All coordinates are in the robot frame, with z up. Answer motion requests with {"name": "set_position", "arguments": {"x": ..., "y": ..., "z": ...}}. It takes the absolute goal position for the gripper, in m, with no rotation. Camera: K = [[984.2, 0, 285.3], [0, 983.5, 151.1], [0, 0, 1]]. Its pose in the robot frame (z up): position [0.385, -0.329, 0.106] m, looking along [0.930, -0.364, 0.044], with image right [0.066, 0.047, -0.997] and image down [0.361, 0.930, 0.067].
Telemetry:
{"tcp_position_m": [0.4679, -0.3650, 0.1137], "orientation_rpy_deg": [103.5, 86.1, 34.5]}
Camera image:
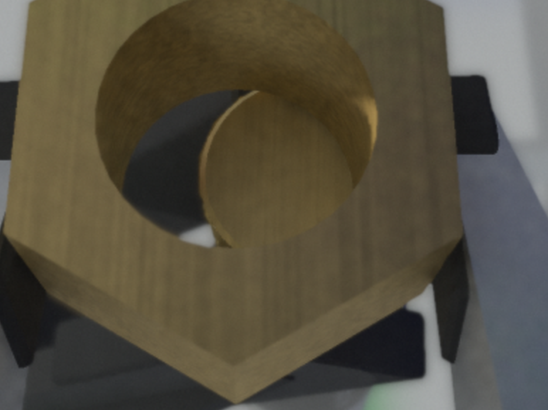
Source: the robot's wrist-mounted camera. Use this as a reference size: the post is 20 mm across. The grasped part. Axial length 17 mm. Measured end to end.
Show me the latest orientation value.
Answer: [103.5, 86.1, 34.5]
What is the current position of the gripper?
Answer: [0.4679, -0.3650, 0.1137]
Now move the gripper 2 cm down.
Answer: {"name": "set_position", "arguments": {"x": 0.4679, "y": -0.3650, "z": 0.0937}}
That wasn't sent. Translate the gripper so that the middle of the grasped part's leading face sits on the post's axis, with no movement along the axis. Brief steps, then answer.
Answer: Now at [0.4679, -0.3650, 0.1137]
Move by [0.0003, -0.0023, -0.0060]
x: 0.4679 + 0.0003 = 0.4682
y: -0.3650 - 0.0023 = -0.3673
z: 0.1137 - 0.0060 = 0.1077
Answer: {"name": "set_position", "arguments": {"x": 0.4682, "y": -0.3673, "z": 0.1077}}
